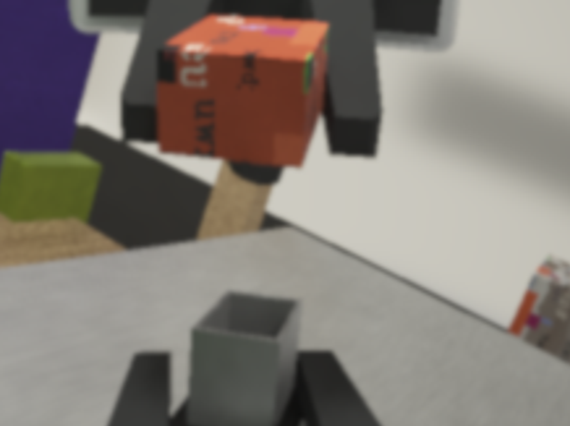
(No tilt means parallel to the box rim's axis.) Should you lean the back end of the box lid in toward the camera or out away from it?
away
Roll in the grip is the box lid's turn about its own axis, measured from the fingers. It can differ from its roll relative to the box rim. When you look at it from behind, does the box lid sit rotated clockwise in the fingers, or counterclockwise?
clockwise
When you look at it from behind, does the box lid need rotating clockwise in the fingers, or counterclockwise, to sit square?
counterclockwise
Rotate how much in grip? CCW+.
+9.4°
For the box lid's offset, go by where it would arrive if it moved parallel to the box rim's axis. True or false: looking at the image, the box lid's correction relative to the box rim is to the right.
True
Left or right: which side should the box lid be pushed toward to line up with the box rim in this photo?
right
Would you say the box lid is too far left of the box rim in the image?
Yes
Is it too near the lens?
Yes
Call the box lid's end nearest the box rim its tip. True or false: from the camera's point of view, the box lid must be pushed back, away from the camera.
True
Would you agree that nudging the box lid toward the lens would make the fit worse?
Yes
